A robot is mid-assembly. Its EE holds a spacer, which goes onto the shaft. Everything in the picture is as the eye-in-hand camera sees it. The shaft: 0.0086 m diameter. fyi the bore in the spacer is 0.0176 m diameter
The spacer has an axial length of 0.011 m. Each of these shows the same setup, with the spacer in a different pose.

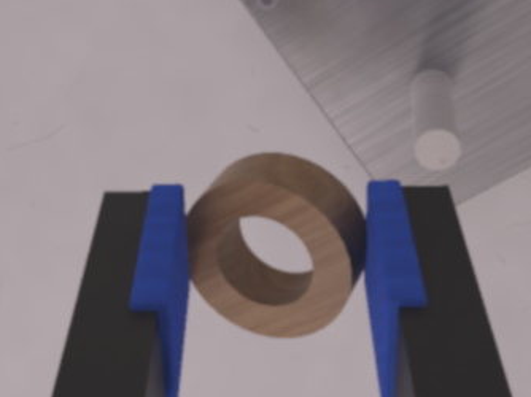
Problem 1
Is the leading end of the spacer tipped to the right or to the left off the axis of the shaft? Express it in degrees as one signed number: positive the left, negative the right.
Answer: -15
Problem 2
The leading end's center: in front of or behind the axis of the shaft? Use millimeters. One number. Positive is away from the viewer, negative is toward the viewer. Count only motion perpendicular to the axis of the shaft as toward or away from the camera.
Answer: 4.7
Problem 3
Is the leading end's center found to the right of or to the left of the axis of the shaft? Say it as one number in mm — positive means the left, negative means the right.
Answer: 27.2
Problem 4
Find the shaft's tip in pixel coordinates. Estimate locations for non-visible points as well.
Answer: (437, 150)
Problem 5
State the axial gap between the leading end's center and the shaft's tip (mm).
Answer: 23.2

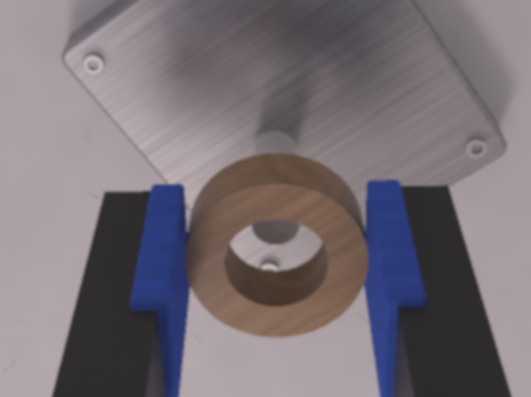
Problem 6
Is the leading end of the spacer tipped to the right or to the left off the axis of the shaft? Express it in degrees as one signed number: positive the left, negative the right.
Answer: 0
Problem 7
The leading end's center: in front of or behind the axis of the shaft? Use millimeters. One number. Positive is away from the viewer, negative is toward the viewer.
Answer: 0.0
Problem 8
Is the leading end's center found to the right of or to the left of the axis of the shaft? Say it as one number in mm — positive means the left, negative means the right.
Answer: 0.0
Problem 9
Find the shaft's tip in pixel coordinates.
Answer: (275, 224)
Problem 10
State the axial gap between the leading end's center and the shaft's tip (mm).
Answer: 1.7

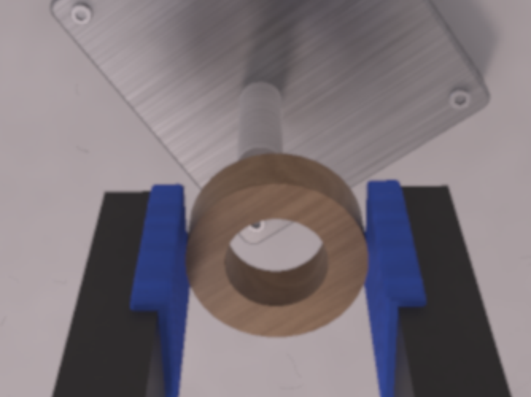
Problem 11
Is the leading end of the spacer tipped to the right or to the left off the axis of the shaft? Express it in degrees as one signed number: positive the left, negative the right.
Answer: 0
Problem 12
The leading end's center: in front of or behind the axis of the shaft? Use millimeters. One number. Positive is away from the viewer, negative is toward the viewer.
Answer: 7.5
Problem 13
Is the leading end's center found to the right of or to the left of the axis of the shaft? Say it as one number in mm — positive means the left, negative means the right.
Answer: -2.8
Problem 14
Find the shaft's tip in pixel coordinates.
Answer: (260, 168)
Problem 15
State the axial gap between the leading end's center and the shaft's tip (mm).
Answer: 9.0

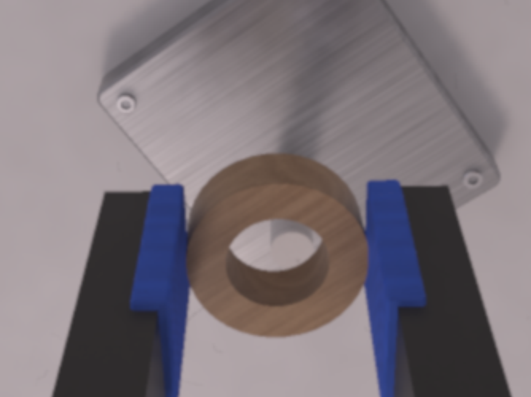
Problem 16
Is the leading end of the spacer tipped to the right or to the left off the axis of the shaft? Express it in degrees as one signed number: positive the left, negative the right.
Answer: 2
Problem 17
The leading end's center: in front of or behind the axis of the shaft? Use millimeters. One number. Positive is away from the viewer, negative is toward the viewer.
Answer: -16.1
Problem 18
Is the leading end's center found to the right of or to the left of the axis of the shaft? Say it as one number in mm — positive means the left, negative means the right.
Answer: 3.2
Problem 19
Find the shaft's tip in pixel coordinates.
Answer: (292, 250)
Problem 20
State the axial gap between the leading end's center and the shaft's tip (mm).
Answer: 18.1

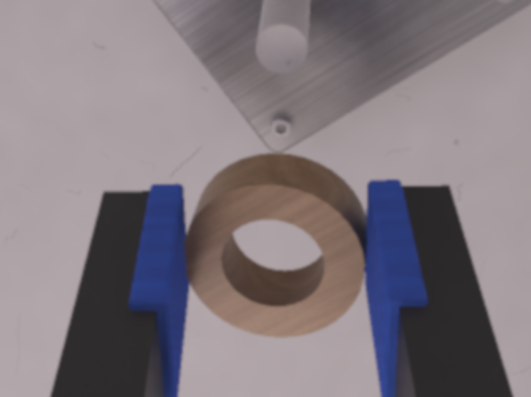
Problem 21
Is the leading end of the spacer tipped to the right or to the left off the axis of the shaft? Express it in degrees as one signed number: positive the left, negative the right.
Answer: -4
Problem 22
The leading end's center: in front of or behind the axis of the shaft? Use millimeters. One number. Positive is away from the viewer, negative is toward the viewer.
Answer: 32.2
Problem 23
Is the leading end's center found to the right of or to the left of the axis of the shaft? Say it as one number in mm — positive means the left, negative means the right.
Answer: -2.8
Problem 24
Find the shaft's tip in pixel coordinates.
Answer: (281, 49)
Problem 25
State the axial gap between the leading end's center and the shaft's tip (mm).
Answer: 4.7

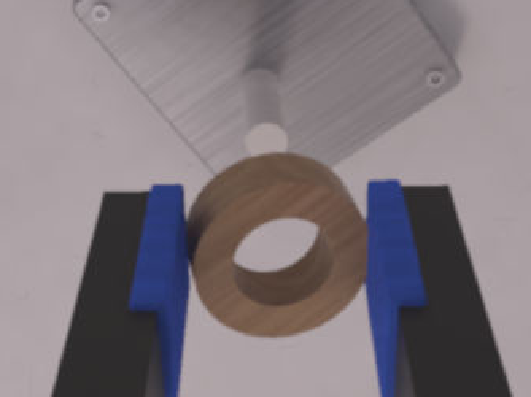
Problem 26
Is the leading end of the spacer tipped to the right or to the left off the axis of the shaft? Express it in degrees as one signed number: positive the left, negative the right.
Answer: 8
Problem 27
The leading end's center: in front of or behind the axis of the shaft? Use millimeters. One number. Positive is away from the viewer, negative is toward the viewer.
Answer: -1.5
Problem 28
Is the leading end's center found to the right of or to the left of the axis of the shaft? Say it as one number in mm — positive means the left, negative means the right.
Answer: 1.3
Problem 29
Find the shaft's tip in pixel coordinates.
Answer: (266, 142)
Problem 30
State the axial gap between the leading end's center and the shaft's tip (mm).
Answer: 37.3

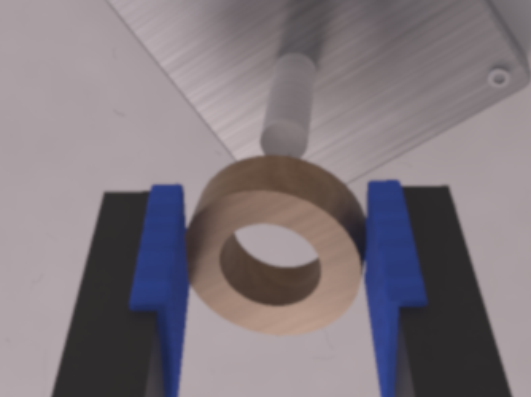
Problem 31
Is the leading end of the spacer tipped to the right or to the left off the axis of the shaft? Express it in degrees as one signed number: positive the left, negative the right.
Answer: -5
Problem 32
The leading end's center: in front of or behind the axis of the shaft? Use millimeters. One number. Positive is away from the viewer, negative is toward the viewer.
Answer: 11.4
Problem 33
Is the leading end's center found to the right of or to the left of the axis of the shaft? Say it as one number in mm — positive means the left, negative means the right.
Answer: -1.8
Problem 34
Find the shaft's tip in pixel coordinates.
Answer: (283, 142)
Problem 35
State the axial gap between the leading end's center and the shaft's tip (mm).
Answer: 10.2

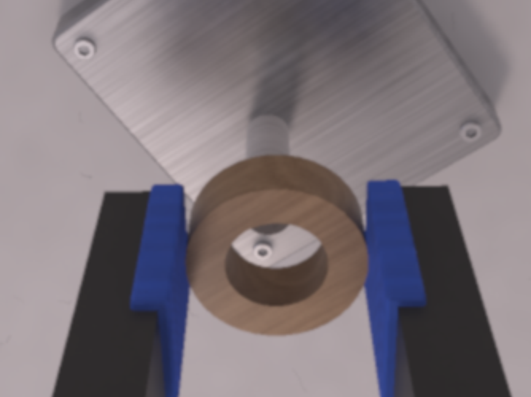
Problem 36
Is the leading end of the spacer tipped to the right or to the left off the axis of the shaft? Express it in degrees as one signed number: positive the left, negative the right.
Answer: 0
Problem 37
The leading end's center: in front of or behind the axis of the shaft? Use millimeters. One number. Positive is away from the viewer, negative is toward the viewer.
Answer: 1.3
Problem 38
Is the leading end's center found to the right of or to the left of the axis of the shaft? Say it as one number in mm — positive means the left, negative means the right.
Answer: -1.3
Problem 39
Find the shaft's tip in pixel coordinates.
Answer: (268, 215)
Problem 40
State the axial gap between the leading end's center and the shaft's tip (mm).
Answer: 2.1
